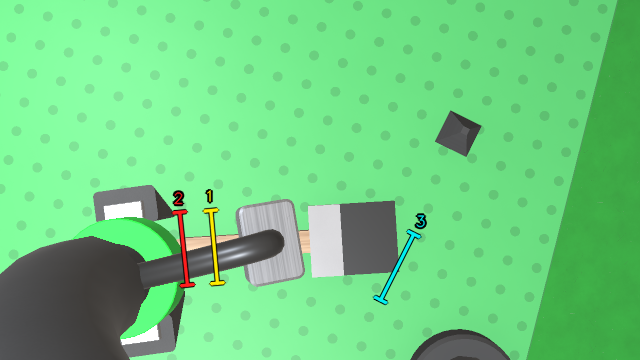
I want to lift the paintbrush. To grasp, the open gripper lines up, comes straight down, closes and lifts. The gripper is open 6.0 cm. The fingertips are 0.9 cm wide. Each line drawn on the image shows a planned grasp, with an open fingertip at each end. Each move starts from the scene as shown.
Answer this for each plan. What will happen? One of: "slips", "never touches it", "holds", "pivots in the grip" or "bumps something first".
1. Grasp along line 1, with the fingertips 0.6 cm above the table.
holds
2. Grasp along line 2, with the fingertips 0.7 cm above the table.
holds
